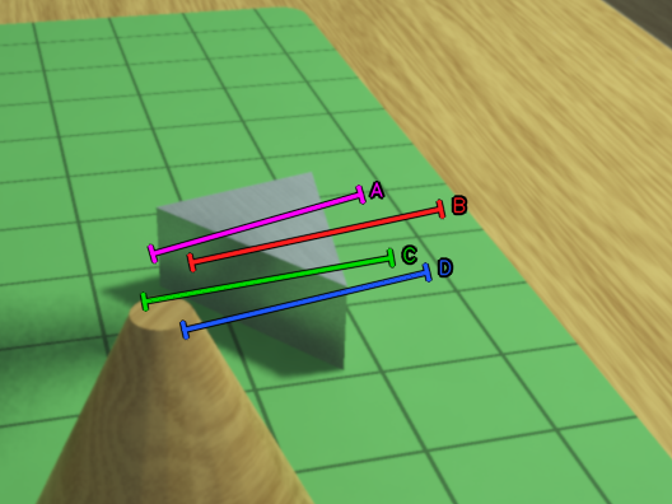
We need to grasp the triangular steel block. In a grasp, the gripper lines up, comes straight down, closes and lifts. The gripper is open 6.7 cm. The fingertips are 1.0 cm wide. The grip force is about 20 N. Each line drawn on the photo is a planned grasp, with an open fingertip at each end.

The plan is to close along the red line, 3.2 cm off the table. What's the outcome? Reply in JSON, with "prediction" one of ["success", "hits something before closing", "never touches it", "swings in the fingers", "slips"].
{"prediction": "never touches it"}
